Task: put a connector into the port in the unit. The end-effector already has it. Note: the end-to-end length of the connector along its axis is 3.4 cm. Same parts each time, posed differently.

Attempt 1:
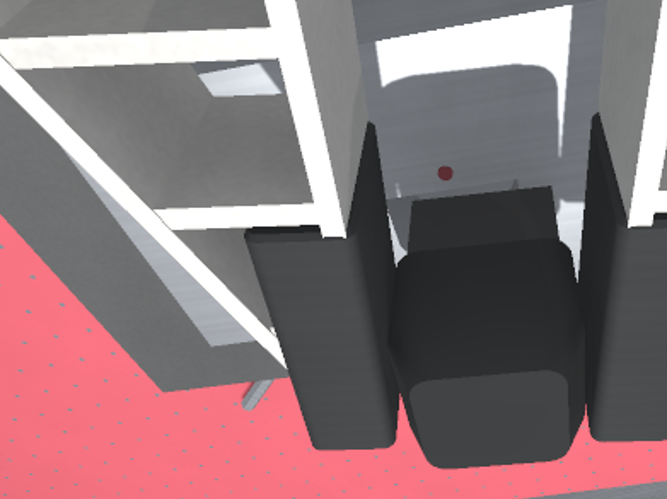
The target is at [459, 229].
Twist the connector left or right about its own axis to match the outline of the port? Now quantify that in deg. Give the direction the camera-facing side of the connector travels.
Left, 4°
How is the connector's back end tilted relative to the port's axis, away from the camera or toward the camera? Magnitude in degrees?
Toward, 7°
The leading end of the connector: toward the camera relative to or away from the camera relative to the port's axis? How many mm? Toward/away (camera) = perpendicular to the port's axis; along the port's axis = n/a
Toward, 2.5 mm
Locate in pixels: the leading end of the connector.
[486, 237]

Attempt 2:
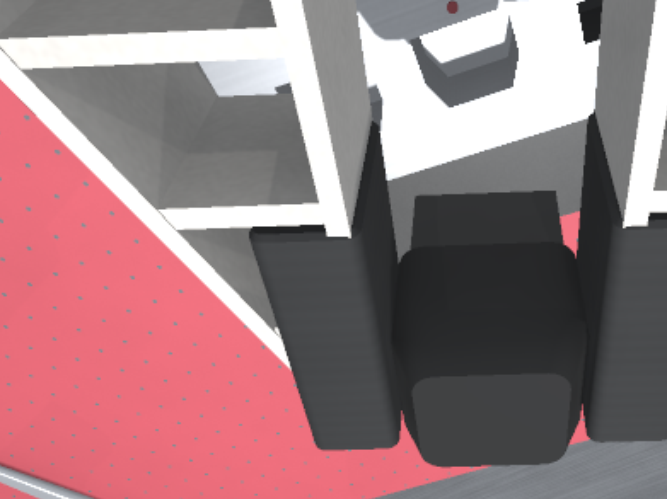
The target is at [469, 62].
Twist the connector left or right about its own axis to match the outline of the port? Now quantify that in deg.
Left, 15°
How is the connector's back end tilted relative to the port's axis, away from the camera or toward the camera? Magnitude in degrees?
0°
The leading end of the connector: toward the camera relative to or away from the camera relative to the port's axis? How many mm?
Away, 2.0 mm
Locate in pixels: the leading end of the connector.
[486, 237]

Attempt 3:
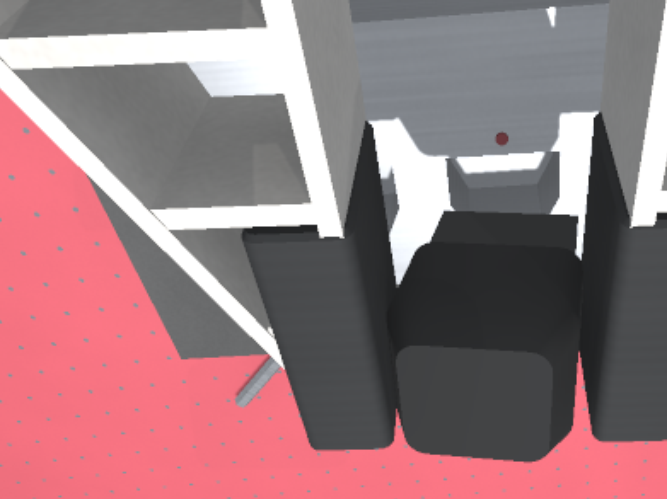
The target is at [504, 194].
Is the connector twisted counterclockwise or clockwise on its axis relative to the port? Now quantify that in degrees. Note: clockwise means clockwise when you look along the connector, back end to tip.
Clockwise, 2°
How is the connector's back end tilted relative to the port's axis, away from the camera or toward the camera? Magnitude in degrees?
Toward, 10°
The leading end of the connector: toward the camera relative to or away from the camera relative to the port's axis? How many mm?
Toward, 4.3 mm
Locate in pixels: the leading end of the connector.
[510, 259]

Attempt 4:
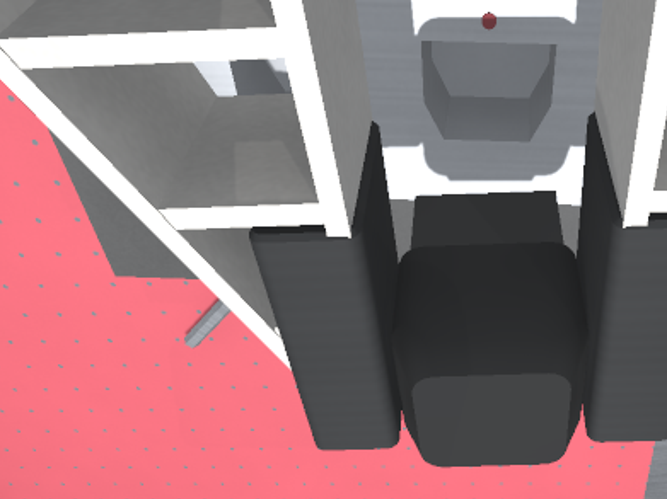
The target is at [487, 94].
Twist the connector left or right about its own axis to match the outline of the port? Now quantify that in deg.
Right, 3°
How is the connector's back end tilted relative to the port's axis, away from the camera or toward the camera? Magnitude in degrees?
0°
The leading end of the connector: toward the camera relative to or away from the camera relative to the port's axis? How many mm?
Away, 11.0 mm
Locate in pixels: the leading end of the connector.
[486, 237]

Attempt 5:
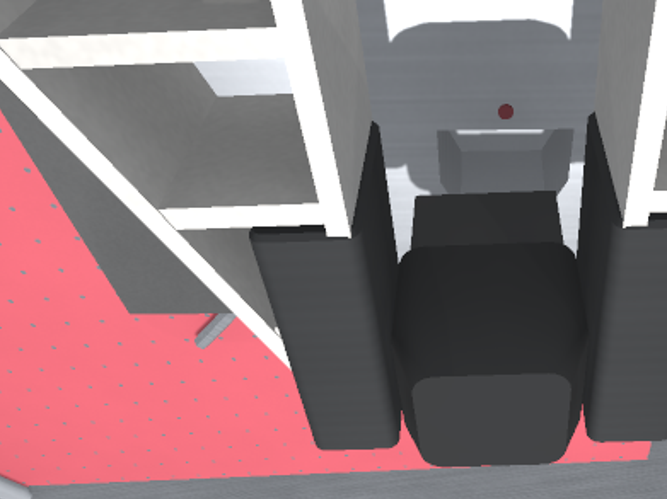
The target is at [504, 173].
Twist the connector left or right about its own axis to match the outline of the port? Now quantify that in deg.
Right, 1°
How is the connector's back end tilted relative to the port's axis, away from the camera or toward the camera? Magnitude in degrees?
Toward, 9°
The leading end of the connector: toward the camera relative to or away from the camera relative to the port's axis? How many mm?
Away, 2.1 mm
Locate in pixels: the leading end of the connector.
[486, 237]

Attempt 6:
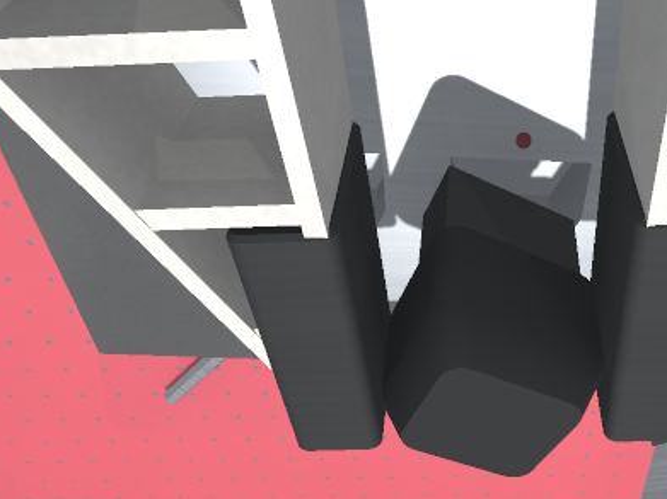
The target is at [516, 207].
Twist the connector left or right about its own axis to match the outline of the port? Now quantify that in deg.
Left, 24°
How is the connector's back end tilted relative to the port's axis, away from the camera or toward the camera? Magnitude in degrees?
Away, 1°
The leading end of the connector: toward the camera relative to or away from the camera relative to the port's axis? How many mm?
Away, 1.3 mm
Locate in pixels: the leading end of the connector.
[489, 232]

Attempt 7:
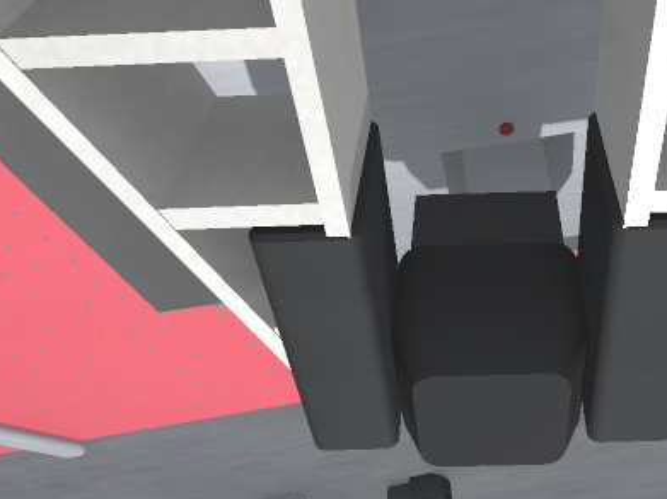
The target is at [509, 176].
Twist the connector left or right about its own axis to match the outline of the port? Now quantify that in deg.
Left, 5°
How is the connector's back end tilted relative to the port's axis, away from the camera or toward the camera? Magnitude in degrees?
Toward, 21°
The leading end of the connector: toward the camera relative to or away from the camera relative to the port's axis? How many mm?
Toward, 2.6 mm
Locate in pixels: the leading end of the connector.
[486, 237]

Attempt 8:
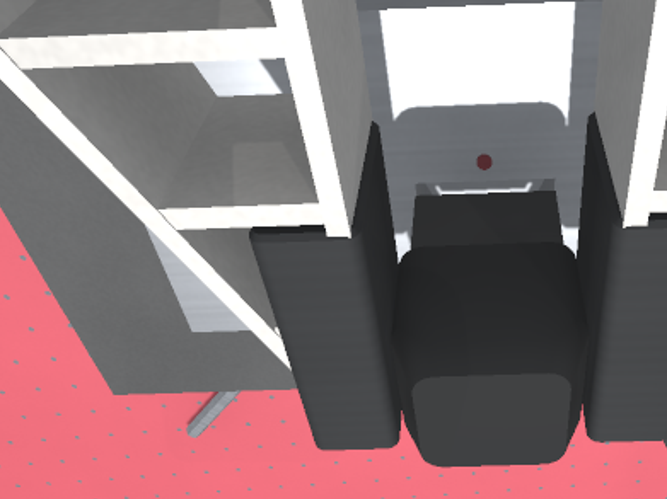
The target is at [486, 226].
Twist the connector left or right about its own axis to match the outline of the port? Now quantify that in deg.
0°
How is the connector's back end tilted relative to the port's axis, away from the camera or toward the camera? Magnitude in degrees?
0°
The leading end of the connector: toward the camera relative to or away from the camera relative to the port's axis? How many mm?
0.0 mm
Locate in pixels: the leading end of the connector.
[486, 237]
